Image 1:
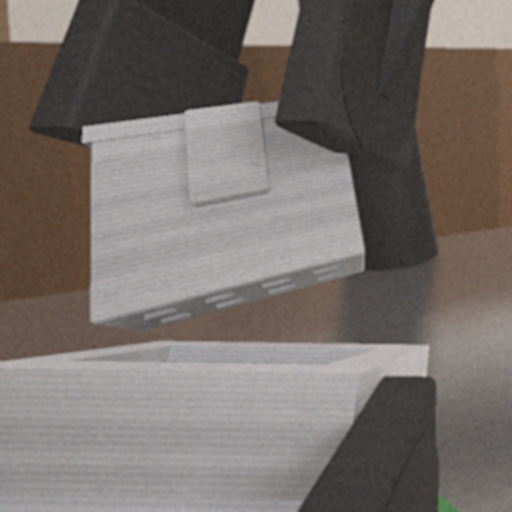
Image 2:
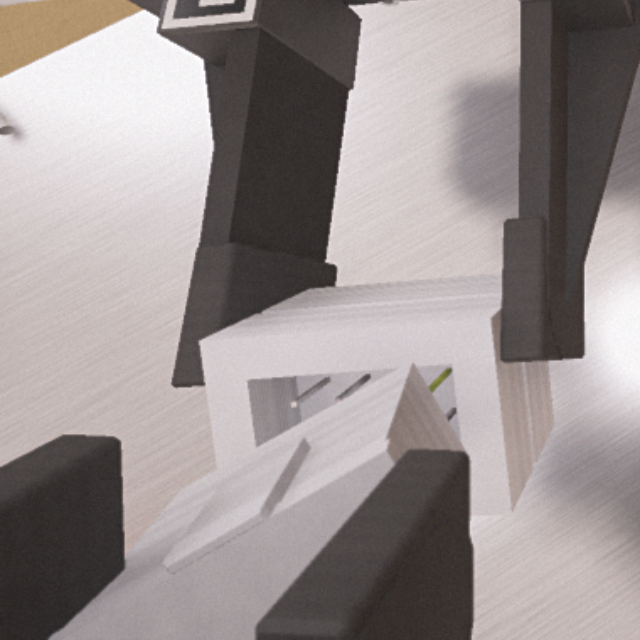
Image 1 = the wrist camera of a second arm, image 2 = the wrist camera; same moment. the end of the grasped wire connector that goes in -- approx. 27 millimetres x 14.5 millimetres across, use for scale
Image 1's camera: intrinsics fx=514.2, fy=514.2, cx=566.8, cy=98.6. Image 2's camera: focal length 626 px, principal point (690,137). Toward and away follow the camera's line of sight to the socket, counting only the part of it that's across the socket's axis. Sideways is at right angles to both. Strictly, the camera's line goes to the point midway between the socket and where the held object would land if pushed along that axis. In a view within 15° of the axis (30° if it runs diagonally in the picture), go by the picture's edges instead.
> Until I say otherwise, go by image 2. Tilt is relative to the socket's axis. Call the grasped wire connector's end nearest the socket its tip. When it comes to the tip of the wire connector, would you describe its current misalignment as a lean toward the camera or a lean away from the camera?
Away
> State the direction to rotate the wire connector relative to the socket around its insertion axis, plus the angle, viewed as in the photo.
clockwise, 20.8°
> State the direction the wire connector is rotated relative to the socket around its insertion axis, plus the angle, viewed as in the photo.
counterclockwise, 20.8°
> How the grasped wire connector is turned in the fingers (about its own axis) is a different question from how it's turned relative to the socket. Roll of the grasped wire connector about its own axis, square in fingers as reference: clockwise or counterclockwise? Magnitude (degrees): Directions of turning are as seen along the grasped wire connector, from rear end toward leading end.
counterclockwise, 27.7°
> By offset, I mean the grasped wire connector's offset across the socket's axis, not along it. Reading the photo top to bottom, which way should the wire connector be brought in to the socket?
Toward the top
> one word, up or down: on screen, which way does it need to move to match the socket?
up
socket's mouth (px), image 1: (239,354)
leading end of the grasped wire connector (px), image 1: (252,293)
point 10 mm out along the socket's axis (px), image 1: (258,266)
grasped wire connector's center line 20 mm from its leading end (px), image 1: (237,148)
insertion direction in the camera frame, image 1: [-0.01, 0.94, -0.34]
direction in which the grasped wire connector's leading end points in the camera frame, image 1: [0.31, 0.89, -0.34]
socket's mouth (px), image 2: (355,427)
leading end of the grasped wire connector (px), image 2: (334,470)
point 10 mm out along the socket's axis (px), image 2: (306,472)
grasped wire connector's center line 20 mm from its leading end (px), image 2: (277,592)
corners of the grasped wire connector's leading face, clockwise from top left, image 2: (182,488), (413,359), (469,454), (251,587)
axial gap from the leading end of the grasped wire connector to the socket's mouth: 6.8 mm
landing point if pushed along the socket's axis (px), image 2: (365,439)
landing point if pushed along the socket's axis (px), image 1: (239,352)
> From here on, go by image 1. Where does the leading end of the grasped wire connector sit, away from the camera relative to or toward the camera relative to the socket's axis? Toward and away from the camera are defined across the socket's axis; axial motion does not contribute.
away
